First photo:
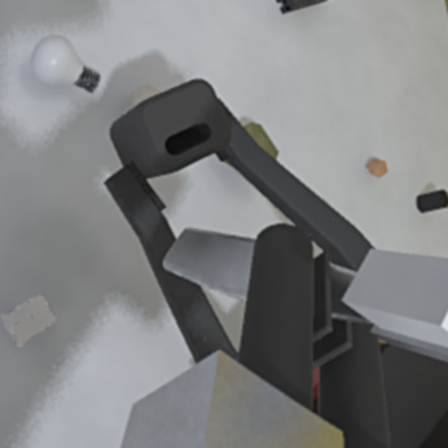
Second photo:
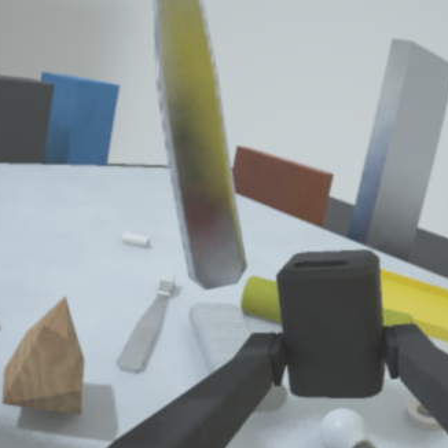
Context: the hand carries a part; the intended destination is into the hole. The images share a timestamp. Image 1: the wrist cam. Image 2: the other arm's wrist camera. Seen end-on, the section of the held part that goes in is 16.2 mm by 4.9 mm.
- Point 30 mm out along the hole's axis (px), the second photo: (312, 169)
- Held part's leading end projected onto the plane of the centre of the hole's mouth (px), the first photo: (172, 247)
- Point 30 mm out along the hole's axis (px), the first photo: (221, 126)
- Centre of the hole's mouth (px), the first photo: (188, 138)
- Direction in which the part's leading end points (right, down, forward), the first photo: [-0.52, 0.08, 0.85]
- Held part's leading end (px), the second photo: (220, 285)
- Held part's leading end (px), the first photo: (175, 247)
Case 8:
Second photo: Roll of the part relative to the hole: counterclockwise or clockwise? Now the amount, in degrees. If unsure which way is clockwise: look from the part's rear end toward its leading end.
28 degrees counterclockwise
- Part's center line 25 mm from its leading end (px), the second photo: (204, 195)
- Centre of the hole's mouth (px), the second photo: (320, 263)
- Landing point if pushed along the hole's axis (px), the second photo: (222, 296)
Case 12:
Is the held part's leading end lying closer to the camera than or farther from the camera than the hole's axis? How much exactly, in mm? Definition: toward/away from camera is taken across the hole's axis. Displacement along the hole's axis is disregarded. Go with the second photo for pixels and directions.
22.4 mm closer
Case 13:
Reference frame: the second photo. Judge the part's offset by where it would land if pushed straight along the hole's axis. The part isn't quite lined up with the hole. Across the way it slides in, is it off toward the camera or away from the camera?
toward
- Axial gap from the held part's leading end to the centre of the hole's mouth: 3.2 mm
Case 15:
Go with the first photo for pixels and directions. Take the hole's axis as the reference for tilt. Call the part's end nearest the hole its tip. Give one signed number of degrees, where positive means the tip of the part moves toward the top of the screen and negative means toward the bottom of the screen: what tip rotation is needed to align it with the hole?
-3
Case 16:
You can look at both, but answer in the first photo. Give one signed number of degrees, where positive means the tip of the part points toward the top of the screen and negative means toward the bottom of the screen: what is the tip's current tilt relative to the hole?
3
